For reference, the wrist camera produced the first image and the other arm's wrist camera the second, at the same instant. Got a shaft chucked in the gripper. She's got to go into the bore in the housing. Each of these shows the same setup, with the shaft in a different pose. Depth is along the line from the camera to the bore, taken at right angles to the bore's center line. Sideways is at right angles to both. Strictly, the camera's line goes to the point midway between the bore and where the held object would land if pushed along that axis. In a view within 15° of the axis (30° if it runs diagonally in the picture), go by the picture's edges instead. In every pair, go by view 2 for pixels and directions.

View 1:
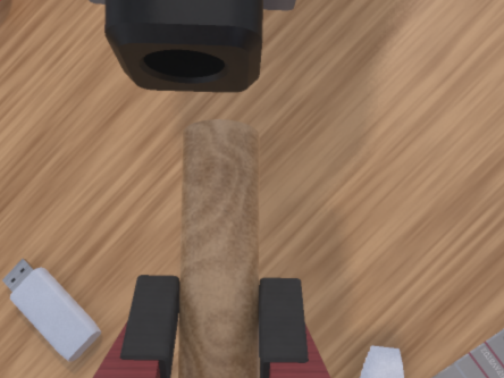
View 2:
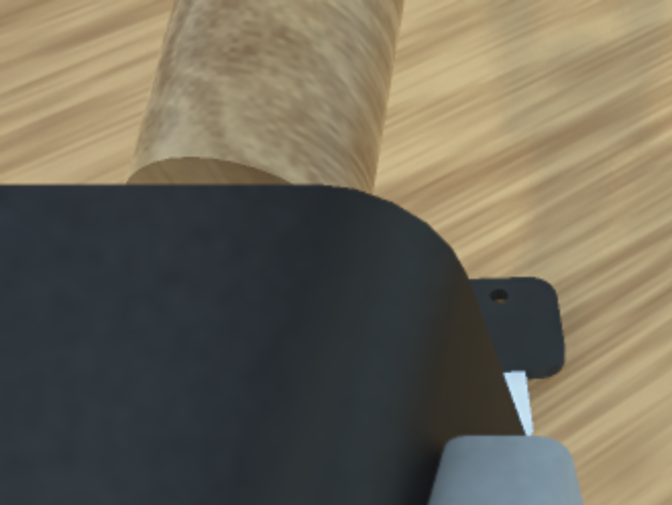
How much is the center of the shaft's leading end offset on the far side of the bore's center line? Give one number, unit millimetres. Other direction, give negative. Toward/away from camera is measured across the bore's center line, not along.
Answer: 6.7

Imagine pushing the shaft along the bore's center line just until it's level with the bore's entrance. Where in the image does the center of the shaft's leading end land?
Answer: (200, 367)

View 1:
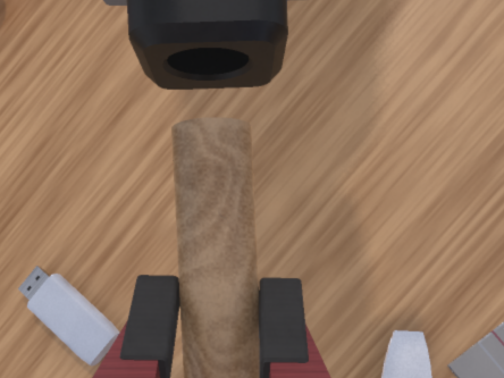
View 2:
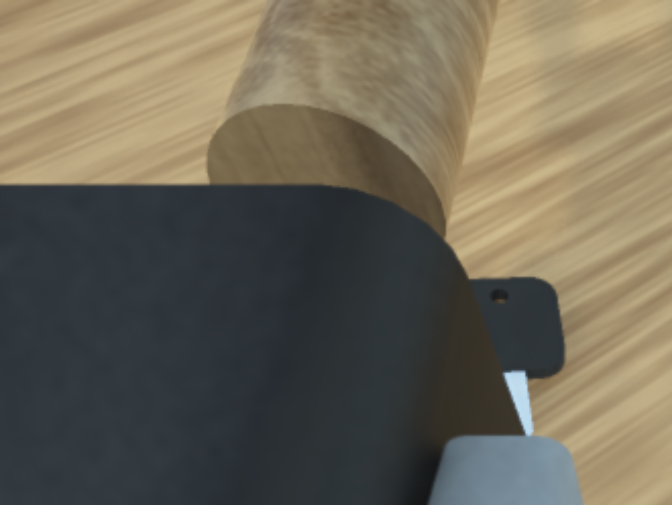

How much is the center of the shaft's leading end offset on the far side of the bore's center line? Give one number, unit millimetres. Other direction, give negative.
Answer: 0.0

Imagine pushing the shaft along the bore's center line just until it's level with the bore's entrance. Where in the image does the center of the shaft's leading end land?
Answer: (289, 333)

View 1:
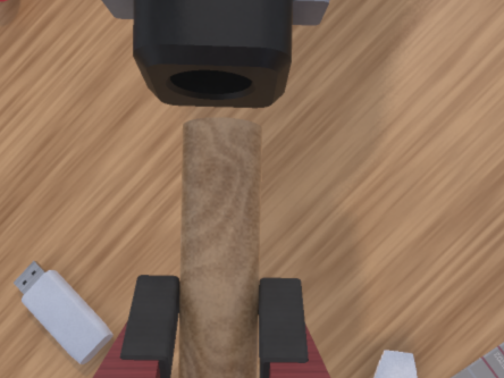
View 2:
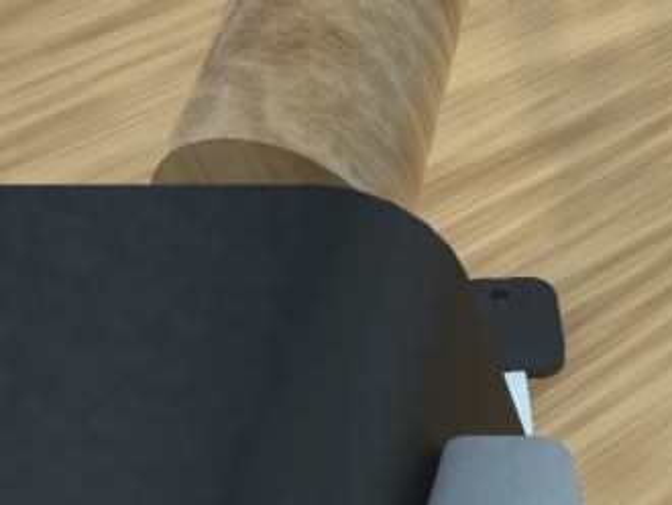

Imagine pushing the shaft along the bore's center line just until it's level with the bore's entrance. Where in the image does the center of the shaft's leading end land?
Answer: (248, 328)

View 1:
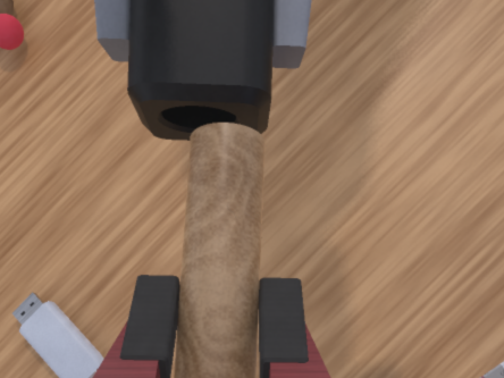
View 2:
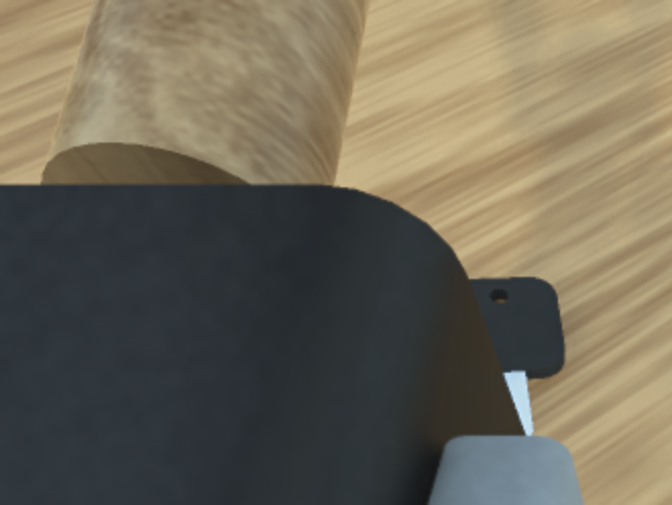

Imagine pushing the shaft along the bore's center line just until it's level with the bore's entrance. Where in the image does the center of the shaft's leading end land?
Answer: (162, 292)
